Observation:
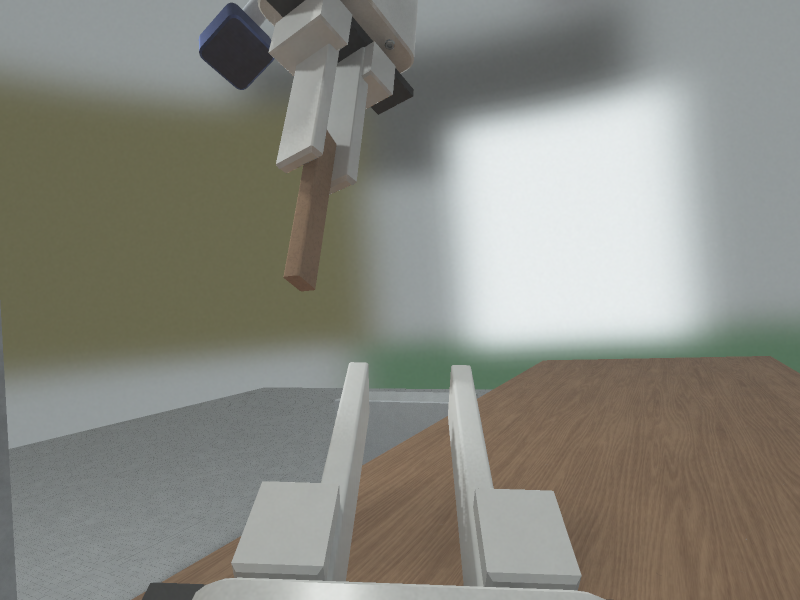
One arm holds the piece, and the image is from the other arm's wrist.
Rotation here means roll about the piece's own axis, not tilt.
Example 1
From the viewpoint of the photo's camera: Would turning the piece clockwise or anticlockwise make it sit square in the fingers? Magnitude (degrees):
anticlockwise, 16.7 degrees
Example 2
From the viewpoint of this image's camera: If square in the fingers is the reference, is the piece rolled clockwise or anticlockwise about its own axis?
clockwise
